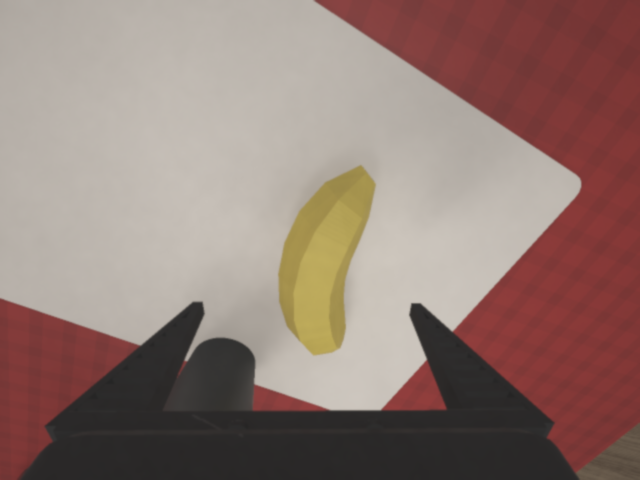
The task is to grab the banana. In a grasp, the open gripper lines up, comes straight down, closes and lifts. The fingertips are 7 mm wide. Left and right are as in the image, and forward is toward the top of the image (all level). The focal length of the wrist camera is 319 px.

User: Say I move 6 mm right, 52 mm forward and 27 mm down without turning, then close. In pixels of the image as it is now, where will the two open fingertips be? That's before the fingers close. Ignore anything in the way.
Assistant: (218, 174) and (421, 179)

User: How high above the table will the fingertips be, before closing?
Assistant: 19 mm

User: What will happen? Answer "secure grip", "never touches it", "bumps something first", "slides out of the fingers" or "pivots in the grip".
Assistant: never touches it
